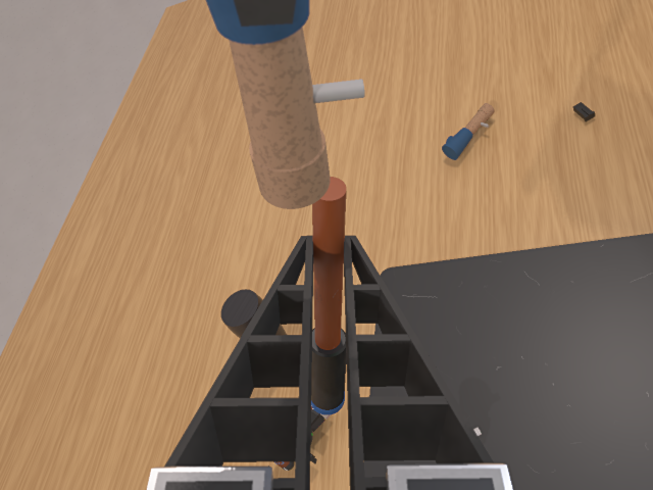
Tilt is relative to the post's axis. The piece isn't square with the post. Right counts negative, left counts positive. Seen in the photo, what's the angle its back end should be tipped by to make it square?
-5°
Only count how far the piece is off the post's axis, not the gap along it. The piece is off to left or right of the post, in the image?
Left
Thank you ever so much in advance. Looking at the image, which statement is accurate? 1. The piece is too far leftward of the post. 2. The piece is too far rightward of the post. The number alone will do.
1
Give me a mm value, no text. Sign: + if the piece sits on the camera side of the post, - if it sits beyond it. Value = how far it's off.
12
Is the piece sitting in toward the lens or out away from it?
in
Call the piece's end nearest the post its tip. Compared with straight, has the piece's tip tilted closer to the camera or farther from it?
Farther from the camera.
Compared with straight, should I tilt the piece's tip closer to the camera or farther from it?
Closer to the camera.
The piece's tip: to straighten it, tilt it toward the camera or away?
Toward, by 4°.
